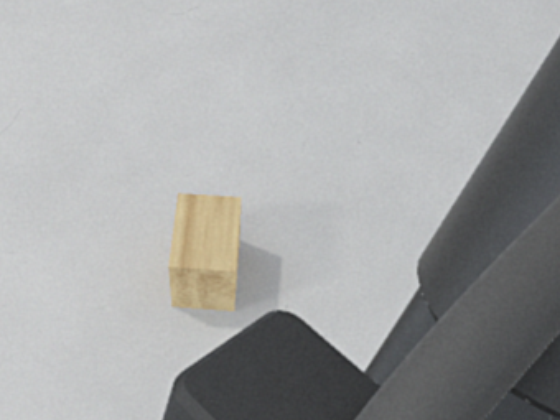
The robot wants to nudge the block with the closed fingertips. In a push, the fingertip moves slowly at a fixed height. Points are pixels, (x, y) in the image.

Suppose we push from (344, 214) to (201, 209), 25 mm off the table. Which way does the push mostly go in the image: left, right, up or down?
left

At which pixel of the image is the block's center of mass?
(206, 252)

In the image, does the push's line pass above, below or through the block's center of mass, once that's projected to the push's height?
Above it

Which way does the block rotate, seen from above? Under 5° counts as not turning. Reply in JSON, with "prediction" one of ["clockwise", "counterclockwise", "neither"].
{"prediction": "counterclockwise"}
